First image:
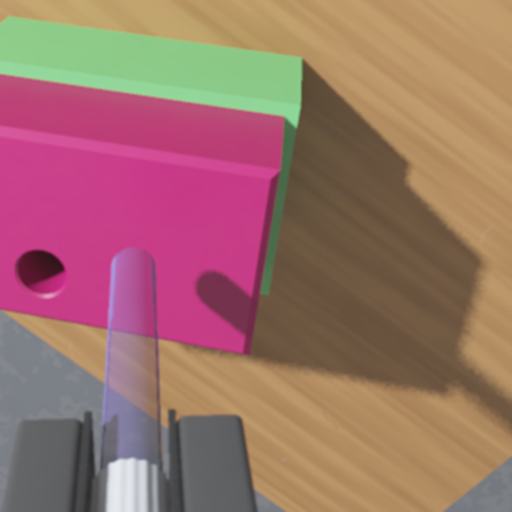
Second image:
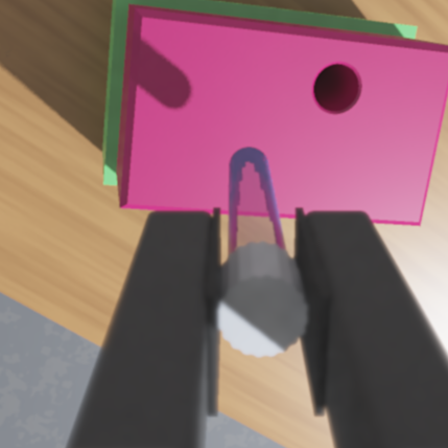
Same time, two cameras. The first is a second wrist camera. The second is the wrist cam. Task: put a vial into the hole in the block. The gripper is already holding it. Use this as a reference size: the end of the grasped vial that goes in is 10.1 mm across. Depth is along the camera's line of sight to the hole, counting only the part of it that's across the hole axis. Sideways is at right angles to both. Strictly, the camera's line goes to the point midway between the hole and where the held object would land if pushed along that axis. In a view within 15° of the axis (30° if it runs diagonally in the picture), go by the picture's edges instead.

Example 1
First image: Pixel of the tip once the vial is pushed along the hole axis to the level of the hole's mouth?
x=147, y=226
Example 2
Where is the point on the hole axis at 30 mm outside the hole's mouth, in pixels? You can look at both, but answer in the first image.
x=4, y=341
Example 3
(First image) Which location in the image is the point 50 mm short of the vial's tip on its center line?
x=132, y=408
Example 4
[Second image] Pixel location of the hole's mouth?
x=337, y=88
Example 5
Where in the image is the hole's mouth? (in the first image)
x=41, y=273
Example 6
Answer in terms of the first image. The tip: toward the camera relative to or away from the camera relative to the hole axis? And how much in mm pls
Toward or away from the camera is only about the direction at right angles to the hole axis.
Toward, 26.2 mm
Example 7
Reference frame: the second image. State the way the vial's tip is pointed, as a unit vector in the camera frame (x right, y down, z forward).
[0.00, -0.32, 0.95]
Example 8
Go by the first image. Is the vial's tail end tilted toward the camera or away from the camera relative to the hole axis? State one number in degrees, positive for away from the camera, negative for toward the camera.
-5
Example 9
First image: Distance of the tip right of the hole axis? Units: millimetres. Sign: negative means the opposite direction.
19.6
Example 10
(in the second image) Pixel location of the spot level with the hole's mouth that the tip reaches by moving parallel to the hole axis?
x=234, y=148
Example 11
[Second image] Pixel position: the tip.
x=248, y=165
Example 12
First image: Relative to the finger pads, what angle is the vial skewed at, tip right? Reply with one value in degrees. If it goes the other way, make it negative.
0
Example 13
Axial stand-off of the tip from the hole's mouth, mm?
19.0 mm
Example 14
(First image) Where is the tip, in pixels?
x=133, y=264
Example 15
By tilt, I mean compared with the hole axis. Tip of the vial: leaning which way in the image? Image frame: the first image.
Left
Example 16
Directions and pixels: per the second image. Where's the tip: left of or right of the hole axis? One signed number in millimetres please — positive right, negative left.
-28.7
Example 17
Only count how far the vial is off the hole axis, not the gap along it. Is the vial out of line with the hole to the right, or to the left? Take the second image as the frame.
left
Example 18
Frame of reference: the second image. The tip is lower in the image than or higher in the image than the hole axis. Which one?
Lower
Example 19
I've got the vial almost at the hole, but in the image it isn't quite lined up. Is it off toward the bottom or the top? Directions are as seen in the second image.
bottom
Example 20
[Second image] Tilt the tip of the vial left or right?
Left
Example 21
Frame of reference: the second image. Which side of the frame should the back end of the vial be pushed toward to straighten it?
Right
